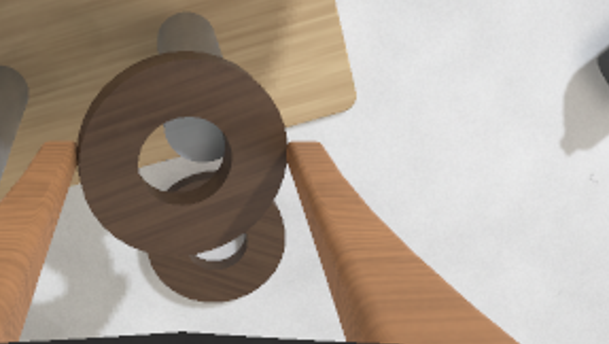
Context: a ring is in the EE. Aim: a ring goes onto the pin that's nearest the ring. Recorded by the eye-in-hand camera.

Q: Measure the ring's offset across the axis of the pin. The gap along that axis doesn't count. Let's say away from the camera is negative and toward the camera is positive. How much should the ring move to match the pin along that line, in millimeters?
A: +2 mm
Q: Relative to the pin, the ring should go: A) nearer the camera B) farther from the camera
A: A
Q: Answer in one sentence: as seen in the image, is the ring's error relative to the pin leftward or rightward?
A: Its error is leftward.
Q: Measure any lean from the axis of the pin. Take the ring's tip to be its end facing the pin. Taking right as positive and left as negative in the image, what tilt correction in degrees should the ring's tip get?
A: 8°
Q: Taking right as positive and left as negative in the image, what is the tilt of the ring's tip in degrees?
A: -8°
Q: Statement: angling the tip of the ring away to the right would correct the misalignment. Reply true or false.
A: true
